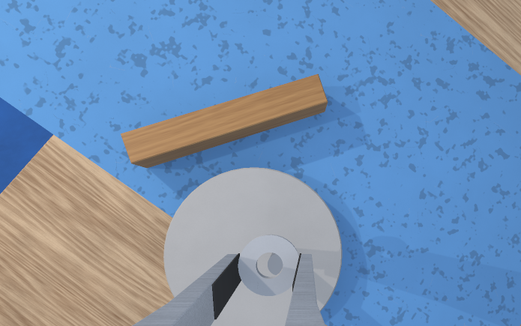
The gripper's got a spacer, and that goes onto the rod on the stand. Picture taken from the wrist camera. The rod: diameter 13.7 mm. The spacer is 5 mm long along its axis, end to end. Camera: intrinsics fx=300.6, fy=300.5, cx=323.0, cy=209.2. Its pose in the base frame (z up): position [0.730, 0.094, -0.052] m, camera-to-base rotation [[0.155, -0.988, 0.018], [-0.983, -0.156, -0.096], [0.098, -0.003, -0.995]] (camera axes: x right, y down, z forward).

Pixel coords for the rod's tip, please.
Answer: (278, 264)
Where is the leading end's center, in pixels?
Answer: (270, 263)
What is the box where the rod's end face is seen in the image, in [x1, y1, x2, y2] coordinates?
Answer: [267, 253, 289, 275]
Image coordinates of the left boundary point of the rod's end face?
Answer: (267, 264)
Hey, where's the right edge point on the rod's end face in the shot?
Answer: (289, 264)
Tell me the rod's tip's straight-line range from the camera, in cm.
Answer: 19.2 cm
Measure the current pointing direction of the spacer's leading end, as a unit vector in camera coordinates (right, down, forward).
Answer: [-0.11, -0.01, 0.99]
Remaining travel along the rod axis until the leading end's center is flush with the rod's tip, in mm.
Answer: Can't tell exactly when looking along the axis: probably 0 to 20 mm. A look from the side would settle it.
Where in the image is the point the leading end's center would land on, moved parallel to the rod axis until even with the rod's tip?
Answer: (271, 260)
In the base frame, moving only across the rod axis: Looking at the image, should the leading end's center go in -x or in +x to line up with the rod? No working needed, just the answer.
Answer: -x
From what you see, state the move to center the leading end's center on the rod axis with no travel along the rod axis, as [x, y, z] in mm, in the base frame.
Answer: [-2.0, -4.6, 0.0]
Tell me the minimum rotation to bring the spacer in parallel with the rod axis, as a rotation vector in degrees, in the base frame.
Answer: [-1, 1, 0]
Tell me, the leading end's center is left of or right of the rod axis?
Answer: left
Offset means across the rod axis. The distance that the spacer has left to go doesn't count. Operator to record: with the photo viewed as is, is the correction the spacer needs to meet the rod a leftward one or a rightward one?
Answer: Rightward
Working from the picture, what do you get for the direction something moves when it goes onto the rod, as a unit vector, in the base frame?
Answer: [0.00, 0.00, -1.00]
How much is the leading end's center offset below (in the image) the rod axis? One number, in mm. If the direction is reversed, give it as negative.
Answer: -3
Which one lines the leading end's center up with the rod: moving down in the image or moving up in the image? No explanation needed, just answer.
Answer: down
